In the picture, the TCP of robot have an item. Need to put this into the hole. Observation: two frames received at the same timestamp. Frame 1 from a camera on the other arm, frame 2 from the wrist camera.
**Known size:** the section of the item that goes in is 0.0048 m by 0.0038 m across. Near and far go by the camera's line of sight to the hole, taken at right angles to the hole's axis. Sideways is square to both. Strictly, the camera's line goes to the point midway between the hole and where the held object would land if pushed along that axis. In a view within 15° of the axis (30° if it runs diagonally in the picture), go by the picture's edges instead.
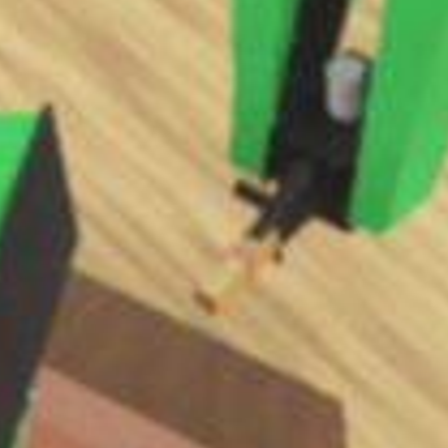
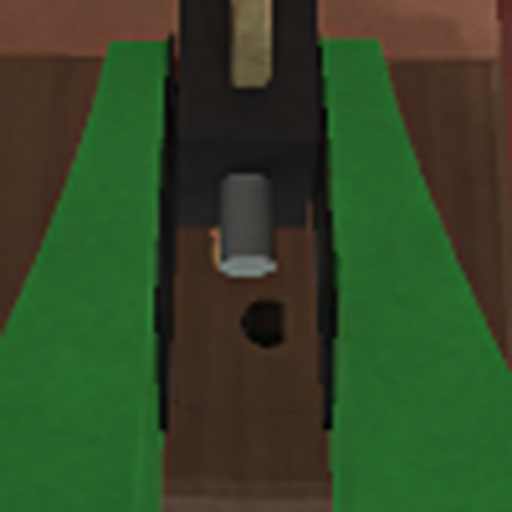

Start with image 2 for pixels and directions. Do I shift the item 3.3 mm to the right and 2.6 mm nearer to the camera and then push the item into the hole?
Not yet. Swing the item's tail end 2° to the left, pivoting on its tip. Then make that move, and guide it straight in.
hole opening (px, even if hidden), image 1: (169, 376)
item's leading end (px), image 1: (207, 303)
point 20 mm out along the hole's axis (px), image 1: (266, 255)
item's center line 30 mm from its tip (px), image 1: (349, 139)
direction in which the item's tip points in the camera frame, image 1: [-0.51, 0.67, -0.54]
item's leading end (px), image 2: (235, 253)
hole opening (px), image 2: (267, 322)
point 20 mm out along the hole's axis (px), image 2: (269, 245)
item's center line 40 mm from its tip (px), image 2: (249, 51)
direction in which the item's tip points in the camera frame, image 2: [-0.01, 0.47, 0.88]
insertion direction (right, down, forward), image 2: [0.02, 0.47, 0.88]
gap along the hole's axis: 12.1 mm
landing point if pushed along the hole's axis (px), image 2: (236, 299)
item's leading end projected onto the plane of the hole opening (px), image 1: (148, 376)
